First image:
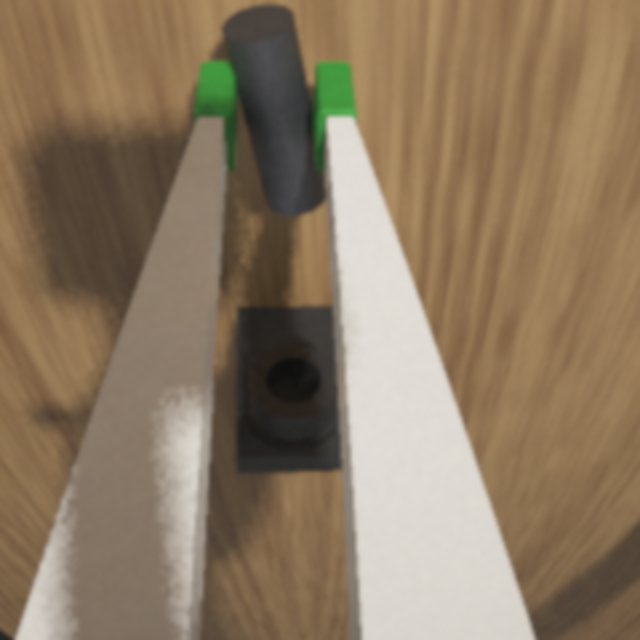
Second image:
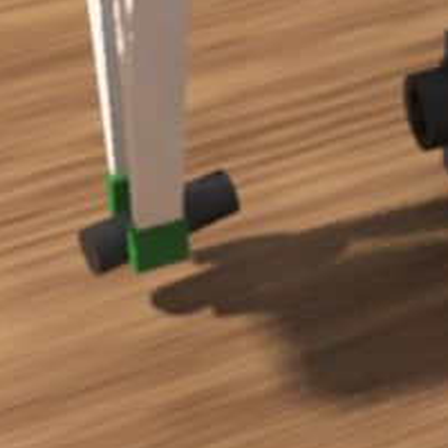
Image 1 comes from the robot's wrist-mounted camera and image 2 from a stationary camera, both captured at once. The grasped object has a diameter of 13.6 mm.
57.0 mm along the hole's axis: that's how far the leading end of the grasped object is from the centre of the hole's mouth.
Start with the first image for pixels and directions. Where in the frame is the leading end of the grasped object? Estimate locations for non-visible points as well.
x=296, y=194
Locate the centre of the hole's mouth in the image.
x=293, y=379
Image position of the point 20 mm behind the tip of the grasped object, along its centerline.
x=280, y=120
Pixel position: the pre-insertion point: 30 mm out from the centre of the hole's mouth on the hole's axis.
x=295, y=310
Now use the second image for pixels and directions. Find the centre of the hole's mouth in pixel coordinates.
x=417, y=112
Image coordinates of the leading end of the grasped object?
x=228, y=190
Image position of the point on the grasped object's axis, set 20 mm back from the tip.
x=163, y=219
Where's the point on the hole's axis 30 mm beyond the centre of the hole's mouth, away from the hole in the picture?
x=318, y=138
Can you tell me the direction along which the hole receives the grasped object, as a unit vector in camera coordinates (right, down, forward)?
[0.90, -0.18, 0.39]
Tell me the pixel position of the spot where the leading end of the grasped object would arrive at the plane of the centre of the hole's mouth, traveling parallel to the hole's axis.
x=416, y=141
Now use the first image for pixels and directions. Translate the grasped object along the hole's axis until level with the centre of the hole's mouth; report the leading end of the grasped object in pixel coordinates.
x=292, y=346
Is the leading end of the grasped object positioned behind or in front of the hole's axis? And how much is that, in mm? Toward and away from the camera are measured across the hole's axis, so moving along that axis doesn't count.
10.6 mm behind
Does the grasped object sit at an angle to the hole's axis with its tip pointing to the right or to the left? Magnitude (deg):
10.6 degrees right
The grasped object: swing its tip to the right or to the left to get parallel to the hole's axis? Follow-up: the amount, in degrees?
10.6 degrees left
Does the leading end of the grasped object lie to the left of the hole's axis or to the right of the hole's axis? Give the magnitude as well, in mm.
0.5 mm left
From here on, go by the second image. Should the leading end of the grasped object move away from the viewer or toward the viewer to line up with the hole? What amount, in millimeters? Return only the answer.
7.1 mm toward
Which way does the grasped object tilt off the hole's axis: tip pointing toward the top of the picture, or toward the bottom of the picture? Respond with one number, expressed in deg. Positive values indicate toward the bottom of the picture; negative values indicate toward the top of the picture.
-9.3
